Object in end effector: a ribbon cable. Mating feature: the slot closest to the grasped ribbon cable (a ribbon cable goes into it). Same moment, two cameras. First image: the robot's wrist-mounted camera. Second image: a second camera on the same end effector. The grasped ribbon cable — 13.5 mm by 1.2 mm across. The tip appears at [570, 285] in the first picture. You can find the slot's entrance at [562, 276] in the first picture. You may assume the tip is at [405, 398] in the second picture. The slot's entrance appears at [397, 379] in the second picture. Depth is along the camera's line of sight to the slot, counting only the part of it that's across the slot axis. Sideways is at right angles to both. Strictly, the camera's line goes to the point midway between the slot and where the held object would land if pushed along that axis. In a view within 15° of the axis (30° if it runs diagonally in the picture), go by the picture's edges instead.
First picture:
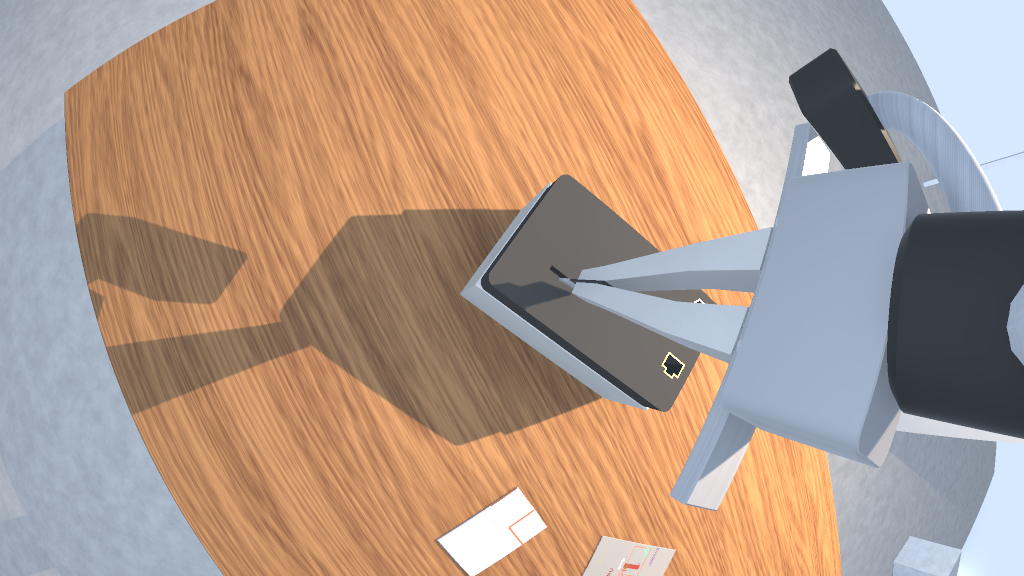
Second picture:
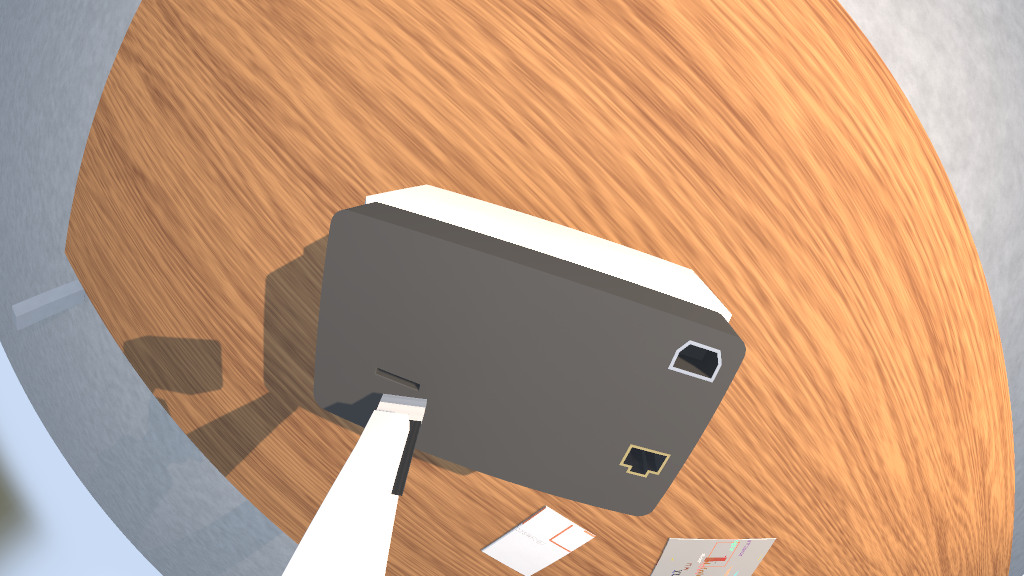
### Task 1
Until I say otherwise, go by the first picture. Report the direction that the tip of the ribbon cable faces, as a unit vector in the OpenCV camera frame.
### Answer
[-0.38, -0.04, 0.93]
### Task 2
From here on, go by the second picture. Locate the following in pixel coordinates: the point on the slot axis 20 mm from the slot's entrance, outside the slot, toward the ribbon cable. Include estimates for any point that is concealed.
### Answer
[368, 414]
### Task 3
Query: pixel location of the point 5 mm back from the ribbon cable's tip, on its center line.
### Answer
[401, 408]
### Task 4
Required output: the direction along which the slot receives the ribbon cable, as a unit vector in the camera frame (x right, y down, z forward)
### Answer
[0.17, -0.29, 0.94]
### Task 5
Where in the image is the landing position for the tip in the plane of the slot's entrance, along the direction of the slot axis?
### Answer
[410, 391]
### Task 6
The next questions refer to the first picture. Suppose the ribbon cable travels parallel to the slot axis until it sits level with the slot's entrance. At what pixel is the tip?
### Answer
[567, 286]
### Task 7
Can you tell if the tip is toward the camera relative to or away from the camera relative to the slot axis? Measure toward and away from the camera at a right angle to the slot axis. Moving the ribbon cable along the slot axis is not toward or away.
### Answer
Away
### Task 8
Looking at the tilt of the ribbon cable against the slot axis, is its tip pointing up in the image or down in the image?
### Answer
Up
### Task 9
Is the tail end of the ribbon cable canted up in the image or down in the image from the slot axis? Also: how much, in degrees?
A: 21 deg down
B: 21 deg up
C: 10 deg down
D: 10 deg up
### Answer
C
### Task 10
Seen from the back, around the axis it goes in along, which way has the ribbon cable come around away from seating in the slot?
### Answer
Counterclockwise
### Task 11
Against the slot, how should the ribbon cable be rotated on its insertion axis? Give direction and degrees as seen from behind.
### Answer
Clockwise 10°
